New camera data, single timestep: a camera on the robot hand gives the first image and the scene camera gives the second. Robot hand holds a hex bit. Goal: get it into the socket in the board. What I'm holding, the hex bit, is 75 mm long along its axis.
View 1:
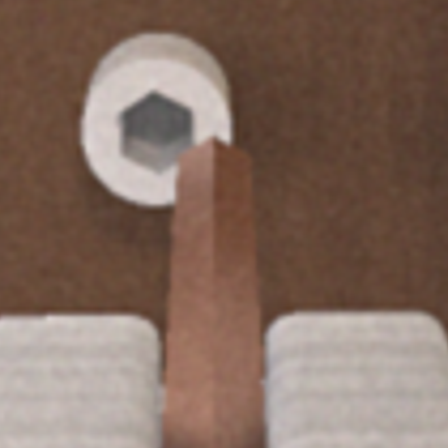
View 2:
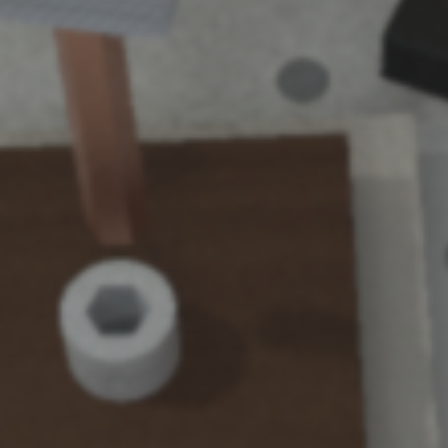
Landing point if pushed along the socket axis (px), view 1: (213, 139)
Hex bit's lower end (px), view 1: (214, 174)
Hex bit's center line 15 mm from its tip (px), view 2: (101, 117)
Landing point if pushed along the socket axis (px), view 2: (125, 271)
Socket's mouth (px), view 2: (117, 310)
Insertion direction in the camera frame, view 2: [-0.02, 0.53, 0.85]
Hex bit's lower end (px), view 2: (117, 222)
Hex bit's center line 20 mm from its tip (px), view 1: (214, 288)
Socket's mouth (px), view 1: (156, 132)

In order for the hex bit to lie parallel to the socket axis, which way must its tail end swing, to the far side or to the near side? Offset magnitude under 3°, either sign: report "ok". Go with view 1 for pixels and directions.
ok
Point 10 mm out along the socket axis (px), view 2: (107, 246)

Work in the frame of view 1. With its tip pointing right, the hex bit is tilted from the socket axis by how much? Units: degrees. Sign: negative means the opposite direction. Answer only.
0

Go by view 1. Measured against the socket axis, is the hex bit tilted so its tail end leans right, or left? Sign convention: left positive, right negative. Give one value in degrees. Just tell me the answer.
0
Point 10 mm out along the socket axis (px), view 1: (152, 179)
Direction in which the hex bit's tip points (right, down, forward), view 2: [-0.02, 0.53, 0.85]

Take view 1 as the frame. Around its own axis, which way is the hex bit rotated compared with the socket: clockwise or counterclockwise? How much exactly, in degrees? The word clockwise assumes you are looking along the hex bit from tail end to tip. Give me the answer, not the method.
3° clockwise

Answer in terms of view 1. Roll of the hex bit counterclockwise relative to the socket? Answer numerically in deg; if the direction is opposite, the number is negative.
-3
